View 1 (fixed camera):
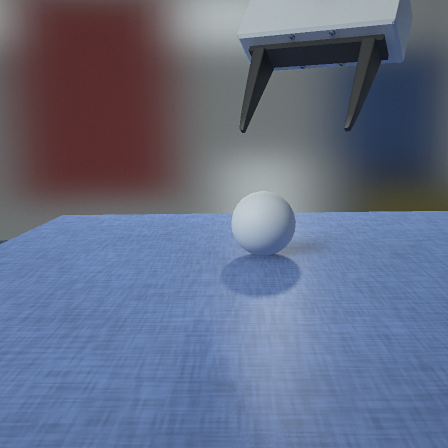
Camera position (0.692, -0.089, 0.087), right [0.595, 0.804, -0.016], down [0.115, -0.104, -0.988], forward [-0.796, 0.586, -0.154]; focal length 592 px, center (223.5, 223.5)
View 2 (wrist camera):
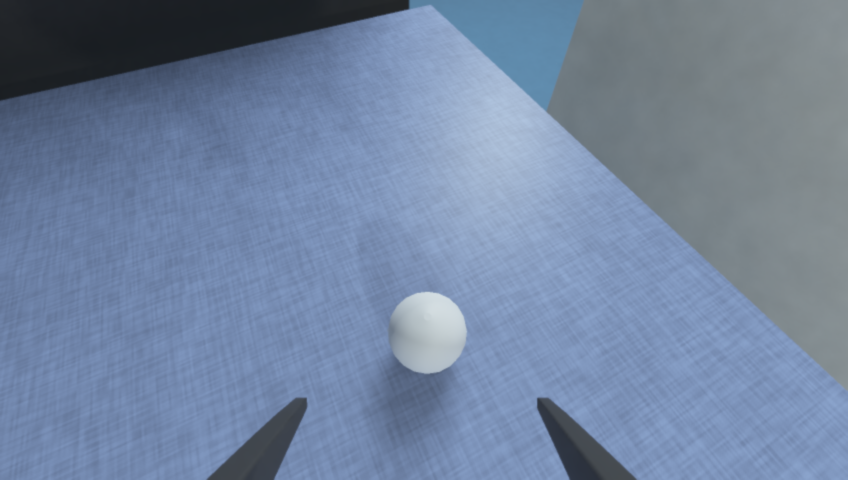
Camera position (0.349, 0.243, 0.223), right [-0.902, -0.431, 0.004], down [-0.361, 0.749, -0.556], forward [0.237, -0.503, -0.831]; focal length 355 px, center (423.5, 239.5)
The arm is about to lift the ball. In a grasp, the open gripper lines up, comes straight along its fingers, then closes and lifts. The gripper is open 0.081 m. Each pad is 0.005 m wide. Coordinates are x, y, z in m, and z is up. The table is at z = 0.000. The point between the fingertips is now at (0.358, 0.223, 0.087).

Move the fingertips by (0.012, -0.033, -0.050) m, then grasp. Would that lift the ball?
No.

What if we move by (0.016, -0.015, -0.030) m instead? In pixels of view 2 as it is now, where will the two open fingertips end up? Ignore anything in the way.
(315, 365) and (494, 365)

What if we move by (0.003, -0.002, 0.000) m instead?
(303, 394) and (531, 395)

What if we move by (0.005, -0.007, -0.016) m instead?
(317, 387) and (519, 387)

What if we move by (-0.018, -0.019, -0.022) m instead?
(383, 388) and (576, 388)
